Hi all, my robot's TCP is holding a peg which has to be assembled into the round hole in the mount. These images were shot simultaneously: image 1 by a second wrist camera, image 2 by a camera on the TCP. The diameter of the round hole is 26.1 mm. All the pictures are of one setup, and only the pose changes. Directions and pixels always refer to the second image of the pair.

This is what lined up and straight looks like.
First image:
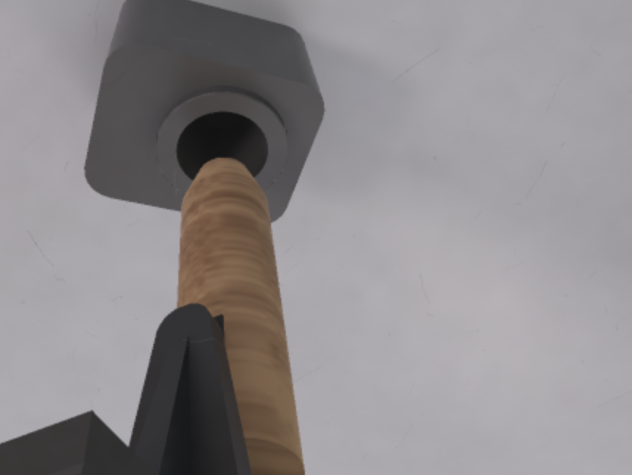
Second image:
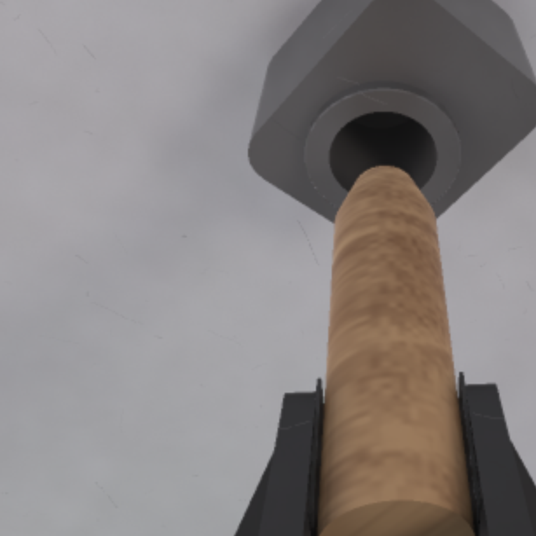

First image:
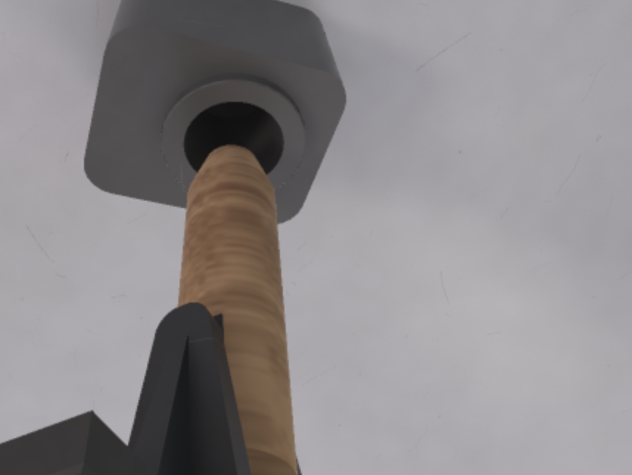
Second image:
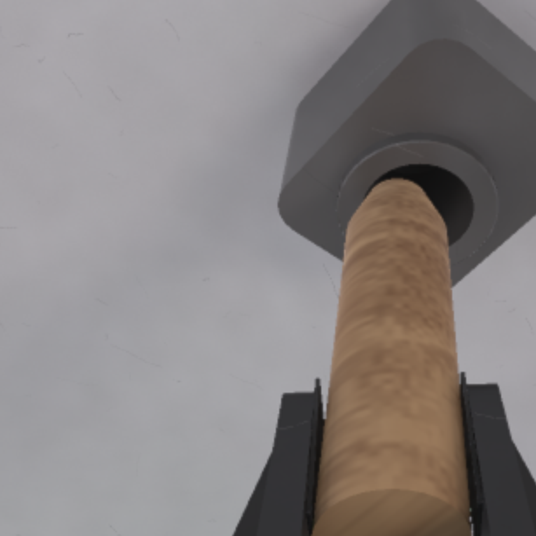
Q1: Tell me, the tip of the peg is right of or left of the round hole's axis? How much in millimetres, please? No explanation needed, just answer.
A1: Left, 5 mm
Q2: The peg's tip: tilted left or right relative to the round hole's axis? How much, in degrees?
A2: Right, 1 degree
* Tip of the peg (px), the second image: x=397, y=204
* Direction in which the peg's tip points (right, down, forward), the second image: [-0.01, -0.49, 0.87]
